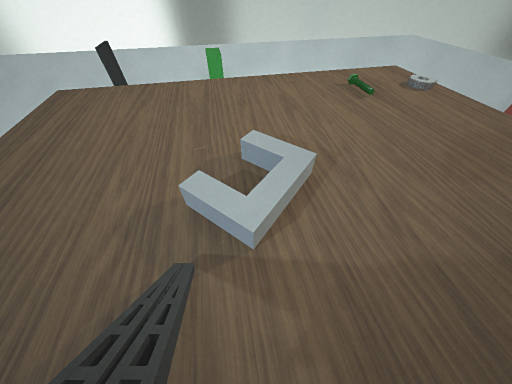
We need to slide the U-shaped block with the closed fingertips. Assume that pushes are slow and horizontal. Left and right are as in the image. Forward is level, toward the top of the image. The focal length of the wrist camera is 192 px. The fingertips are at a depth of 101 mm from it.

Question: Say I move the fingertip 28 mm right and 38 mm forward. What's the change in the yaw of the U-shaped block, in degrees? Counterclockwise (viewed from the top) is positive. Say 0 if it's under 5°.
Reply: 0

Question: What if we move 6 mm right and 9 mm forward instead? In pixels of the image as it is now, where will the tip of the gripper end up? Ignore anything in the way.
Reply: (199, 250)

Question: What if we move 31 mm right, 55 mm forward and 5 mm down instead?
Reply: (247, 194)

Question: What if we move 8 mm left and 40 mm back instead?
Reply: (140, 369)

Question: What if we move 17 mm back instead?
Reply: (175, 303)
